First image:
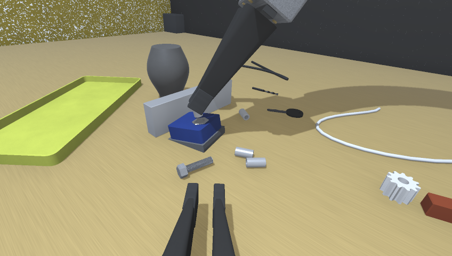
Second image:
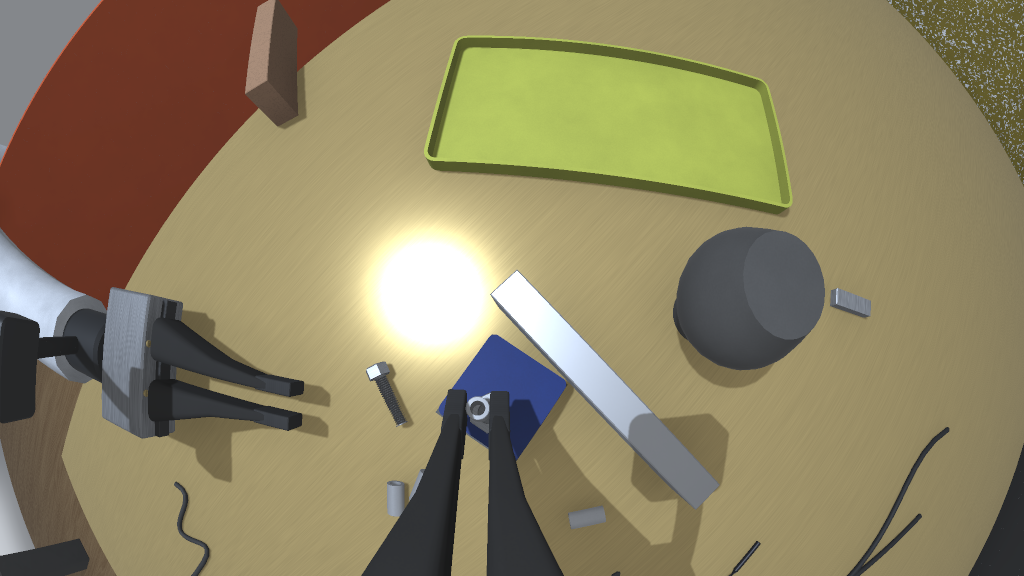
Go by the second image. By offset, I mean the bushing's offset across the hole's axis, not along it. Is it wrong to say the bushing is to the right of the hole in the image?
Yes

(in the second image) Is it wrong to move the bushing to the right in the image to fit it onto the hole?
No

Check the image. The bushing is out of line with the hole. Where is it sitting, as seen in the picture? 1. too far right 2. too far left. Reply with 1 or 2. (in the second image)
2

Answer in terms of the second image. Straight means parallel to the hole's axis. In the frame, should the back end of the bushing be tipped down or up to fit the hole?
down

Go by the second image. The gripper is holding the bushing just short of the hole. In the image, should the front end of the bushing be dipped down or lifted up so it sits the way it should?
up
